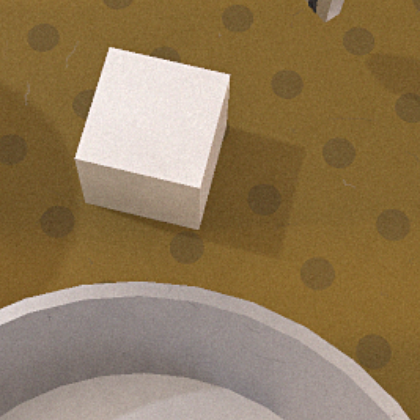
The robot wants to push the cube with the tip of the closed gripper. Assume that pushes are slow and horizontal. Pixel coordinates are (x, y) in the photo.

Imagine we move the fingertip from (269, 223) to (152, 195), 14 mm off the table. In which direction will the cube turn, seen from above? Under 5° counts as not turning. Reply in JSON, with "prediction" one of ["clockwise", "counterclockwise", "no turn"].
{"prediction": "clockwise"}

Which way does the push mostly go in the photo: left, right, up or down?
left
